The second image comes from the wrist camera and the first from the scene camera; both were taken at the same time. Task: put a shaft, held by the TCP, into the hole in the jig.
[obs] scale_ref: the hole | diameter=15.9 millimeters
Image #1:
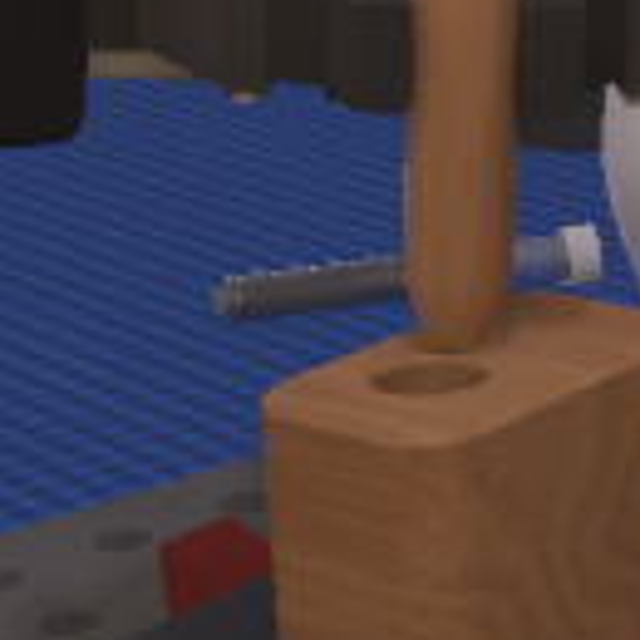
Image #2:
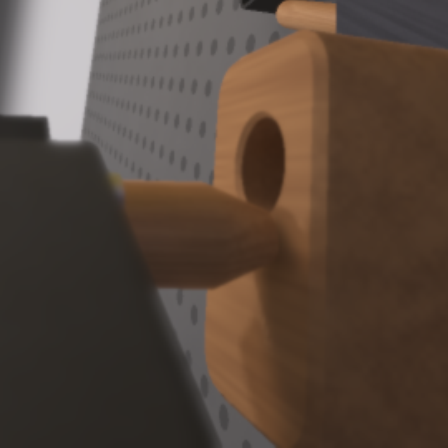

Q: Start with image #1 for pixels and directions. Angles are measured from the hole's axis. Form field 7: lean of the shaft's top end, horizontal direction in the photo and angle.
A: Right, 5.4°

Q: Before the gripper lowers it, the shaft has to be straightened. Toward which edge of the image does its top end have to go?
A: Left

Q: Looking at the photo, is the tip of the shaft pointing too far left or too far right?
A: It's pointing too far left.

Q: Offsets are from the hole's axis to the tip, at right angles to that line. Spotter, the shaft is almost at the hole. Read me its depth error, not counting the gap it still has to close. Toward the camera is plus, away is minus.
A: -11 mm

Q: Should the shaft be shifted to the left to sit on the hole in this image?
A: Yes

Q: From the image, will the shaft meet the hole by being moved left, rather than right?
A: Yes

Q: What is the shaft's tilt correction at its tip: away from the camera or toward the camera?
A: The tip needs 4.1° away from the camera.
